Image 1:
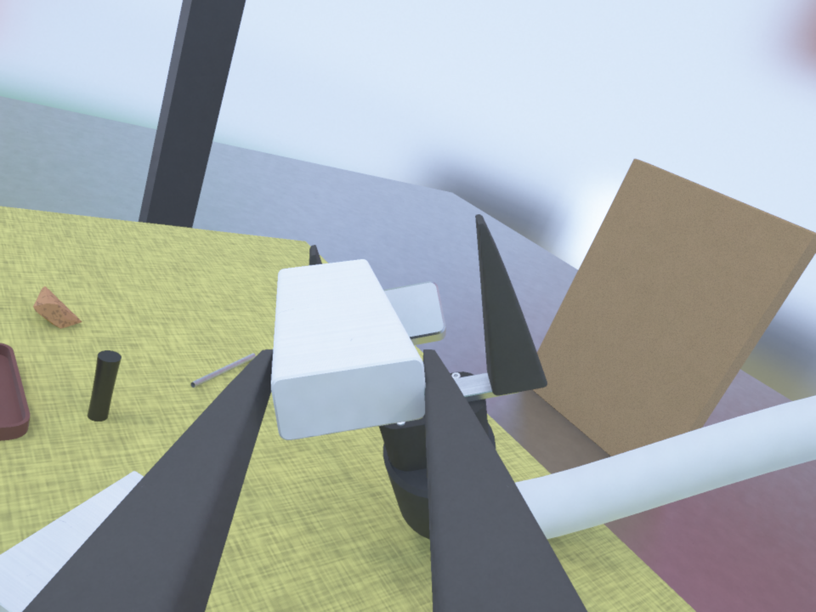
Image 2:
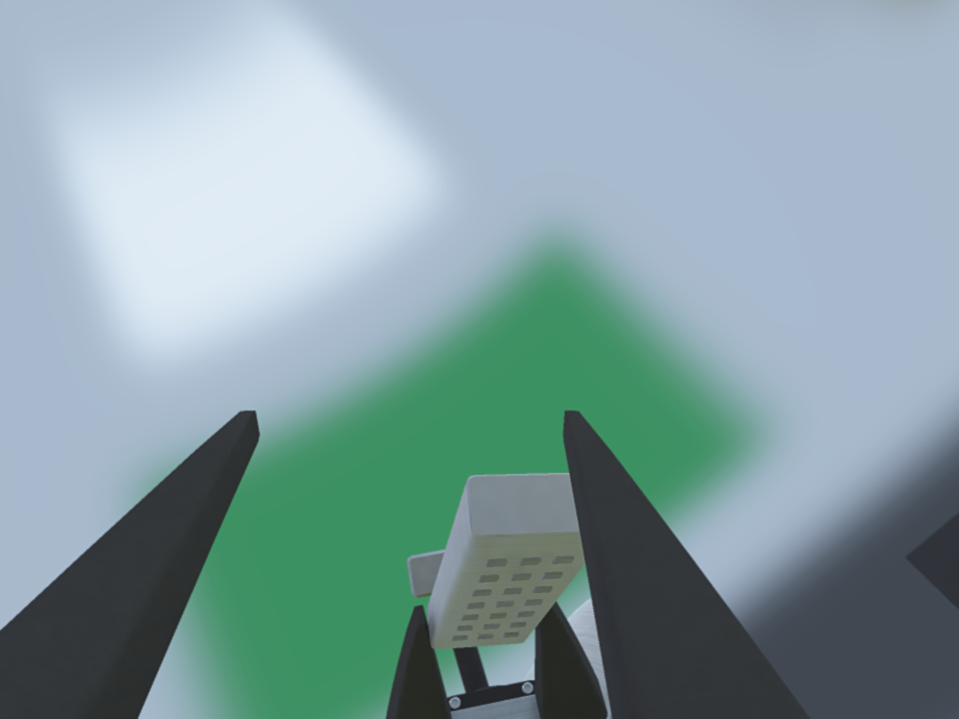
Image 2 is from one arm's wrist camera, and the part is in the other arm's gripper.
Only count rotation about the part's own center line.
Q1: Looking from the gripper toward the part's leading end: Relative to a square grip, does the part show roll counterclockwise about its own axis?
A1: Yes

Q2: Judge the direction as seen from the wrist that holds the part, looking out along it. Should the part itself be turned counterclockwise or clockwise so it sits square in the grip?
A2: Clockwise

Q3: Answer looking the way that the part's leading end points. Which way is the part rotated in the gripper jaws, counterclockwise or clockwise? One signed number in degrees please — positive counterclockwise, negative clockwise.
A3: +5

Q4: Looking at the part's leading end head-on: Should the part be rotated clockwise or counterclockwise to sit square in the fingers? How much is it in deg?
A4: 5 degrees counterclockwise
